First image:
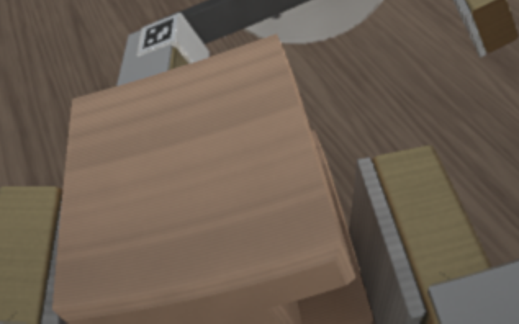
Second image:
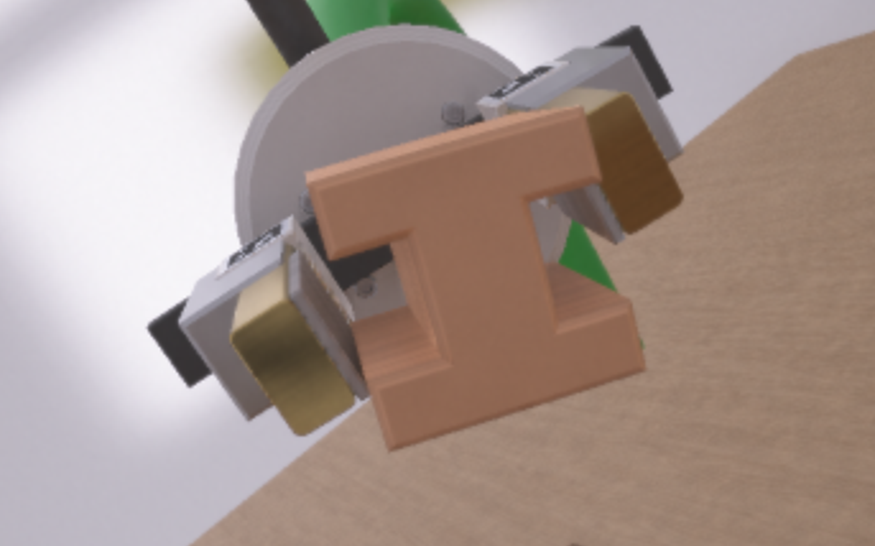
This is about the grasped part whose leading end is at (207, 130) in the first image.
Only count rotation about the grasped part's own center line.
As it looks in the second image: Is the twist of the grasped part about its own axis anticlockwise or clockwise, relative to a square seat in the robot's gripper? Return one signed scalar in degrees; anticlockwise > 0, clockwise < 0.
-16
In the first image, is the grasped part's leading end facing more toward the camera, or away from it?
Away
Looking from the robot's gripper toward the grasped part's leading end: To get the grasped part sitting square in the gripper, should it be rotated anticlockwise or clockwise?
Clockwise
